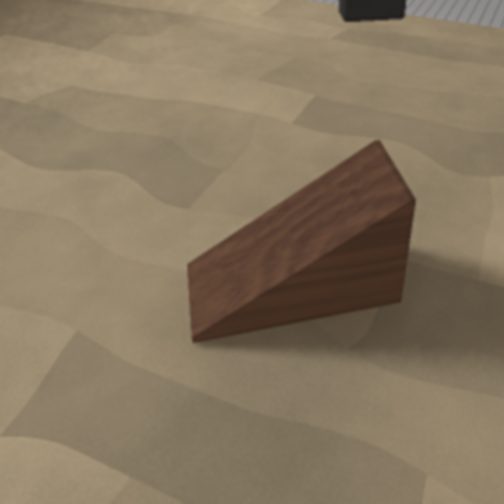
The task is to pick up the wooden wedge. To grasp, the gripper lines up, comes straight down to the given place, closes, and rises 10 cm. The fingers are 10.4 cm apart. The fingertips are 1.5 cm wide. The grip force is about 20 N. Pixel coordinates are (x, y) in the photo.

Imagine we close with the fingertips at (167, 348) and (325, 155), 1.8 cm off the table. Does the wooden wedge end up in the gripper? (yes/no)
no
